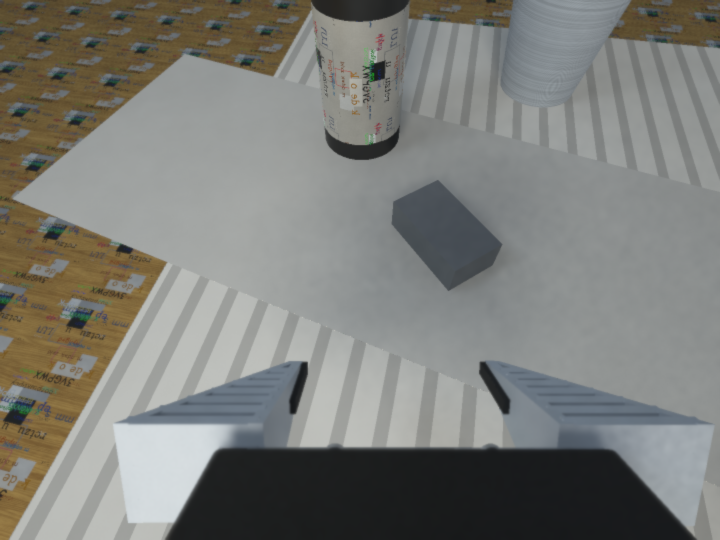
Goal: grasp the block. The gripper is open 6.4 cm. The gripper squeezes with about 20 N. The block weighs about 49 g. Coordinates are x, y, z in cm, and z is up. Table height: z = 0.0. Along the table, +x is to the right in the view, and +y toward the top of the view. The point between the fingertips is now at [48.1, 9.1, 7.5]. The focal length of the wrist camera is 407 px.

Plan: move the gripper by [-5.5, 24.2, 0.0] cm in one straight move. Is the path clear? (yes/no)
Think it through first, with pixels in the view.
Path of the gripper's tip: [393, 367] to [298, 30]
Height above the table: 7.5 cm to 7.5 cm
After 19.9 cm, a finger hits the bottle at [363, 65].
Answer: no

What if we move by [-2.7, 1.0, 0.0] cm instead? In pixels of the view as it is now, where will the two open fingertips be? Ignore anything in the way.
[241, 341] and [405, 341]

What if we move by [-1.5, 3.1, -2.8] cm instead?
[287, 324] and [422, 324]

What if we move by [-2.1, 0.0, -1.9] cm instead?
[262, 382] and [416, 382]

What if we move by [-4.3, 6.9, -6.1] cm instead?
[256, 290] and [363, 289]

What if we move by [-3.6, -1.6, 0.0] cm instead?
[204, 411] and [384, 411]

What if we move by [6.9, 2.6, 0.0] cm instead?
[481, 305] and [640, 305]

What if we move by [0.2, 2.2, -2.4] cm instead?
[322, 338] and [463, 338]

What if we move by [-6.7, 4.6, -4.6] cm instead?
[199, 313] and [319, 313]
